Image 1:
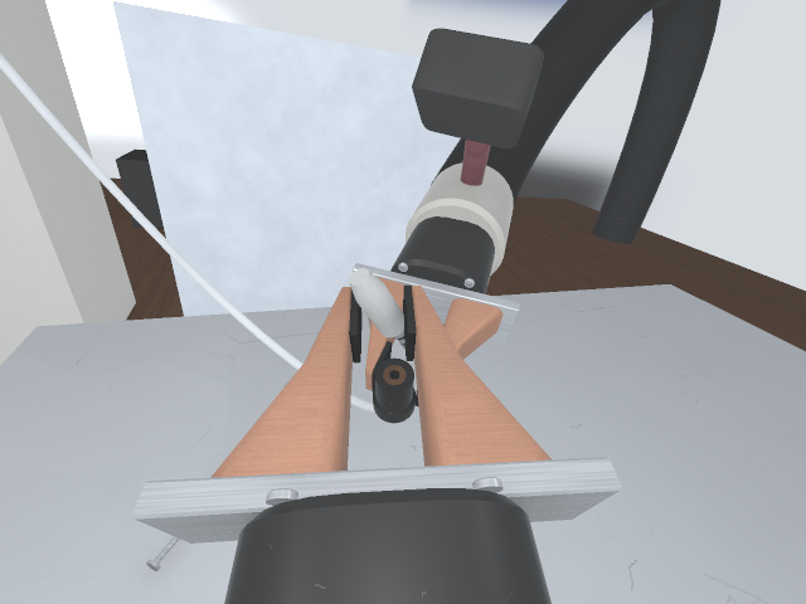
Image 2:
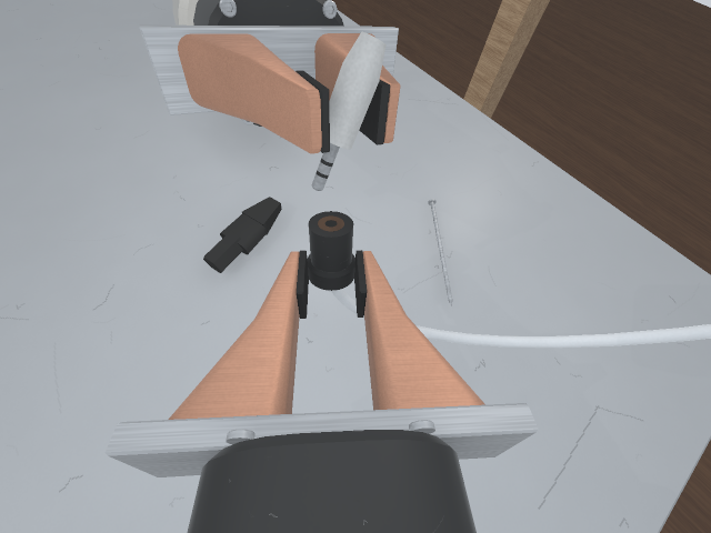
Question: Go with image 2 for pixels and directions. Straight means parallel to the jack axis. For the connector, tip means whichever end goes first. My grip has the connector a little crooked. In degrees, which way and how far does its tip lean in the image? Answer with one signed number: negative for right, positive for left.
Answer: 22°

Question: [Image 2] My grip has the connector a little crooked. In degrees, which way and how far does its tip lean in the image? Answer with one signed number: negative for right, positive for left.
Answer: 22°

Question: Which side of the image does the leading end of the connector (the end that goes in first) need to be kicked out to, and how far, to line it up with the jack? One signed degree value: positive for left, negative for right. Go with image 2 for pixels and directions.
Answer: -22°

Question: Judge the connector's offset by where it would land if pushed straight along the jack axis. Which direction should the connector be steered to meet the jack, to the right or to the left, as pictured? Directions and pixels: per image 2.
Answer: It should be steered to the right.

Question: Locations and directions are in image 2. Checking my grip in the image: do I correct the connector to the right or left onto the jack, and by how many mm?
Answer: Right, 4.1 mm

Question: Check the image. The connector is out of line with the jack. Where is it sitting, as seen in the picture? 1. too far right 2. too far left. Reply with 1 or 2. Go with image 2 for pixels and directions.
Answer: 2

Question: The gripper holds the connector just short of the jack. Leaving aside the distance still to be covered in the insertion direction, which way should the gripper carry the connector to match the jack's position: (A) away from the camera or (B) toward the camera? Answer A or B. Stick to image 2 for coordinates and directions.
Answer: A

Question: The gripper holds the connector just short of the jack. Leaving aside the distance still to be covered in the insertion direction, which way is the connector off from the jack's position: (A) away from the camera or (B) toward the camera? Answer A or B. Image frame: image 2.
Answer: B

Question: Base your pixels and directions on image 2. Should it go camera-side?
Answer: No.

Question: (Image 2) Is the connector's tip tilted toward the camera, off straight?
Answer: Yes.

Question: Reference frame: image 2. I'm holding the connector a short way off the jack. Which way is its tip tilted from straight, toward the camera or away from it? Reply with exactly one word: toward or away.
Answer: toward
